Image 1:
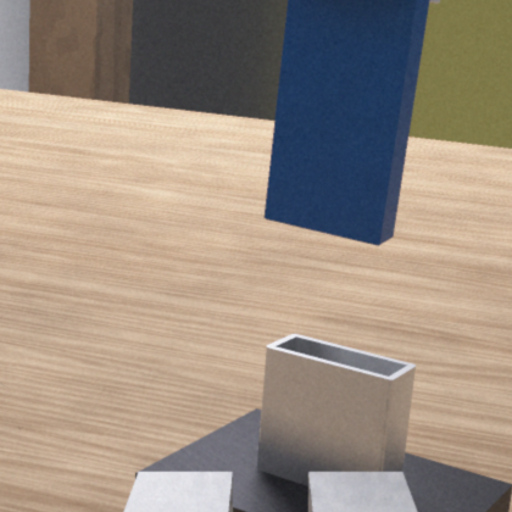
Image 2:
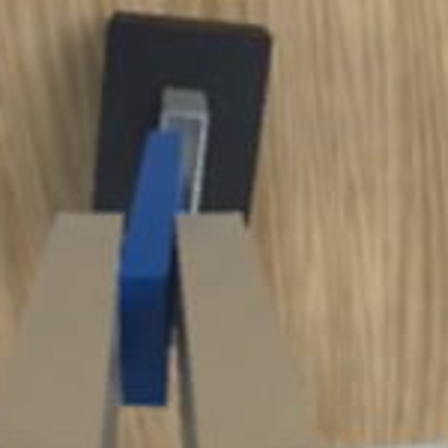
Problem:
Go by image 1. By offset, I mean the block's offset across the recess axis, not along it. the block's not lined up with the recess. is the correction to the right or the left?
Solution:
to the right
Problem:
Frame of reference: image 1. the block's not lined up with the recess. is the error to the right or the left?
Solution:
to the left
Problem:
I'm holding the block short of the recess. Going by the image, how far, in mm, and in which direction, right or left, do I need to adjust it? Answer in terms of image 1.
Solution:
5.0 mm, right
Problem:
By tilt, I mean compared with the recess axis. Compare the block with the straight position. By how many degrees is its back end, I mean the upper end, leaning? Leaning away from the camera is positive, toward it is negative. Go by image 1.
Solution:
-3.0°
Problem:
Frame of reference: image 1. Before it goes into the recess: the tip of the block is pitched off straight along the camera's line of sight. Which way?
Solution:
Away from the lens
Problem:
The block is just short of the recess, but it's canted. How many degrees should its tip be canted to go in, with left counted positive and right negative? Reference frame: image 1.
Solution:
-2.1°
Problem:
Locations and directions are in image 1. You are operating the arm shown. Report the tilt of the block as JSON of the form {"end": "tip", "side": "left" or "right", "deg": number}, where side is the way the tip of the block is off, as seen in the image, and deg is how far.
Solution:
{"end": "tip", "side": "left", "deg": 2.1}
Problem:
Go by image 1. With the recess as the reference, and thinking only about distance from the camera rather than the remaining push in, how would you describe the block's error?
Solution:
Closer to the camera than the target
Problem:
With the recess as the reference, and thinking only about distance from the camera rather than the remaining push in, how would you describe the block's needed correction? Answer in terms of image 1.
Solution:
Further from the camera
